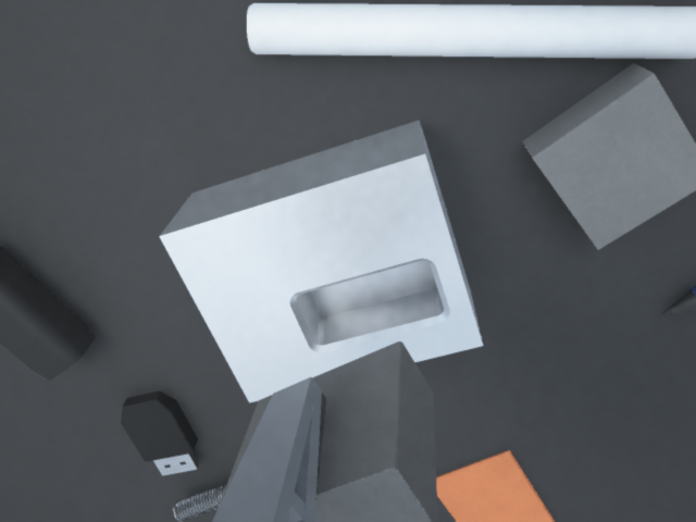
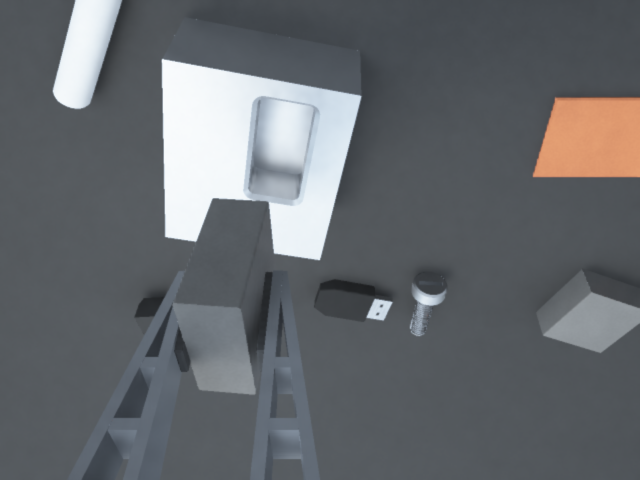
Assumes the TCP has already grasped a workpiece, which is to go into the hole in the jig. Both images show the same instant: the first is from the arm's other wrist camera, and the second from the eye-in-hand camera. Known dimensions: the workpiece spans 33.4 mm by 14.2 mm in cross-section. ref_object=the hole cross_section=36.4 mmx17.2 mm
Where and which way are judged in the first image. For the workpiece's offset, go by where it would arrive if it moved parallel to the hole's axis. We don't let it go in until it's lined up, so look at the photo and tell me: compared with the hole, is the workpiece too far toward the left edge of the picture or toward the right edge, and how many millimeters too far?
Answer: Toward the left edge, 4.4 mm
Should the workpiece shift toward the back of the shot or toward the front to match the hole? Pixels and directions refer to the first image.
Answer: Toward the back
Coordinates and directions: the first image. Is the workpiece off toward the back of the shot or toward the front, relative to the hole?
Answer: Toward the front
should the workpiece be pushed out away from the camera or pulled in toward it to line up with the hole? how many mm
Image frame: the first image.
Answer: pushed out away from the camera, 3.2 mm
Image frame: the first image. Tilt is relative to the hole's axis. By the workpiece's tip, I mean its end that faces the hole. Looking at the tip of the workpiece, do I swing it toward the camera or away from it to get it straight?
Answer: Toward
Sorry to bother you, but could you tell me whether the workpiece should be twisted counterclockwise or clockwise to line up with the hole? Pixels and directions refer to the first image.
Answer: Clockwise
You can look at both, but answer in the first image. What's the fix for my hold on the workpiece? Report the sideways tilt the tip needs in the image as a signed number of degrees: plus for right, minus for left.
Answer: -3°
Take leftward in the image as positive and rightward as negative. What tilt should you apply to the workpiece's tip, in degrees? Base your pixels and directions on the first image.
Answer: 3°
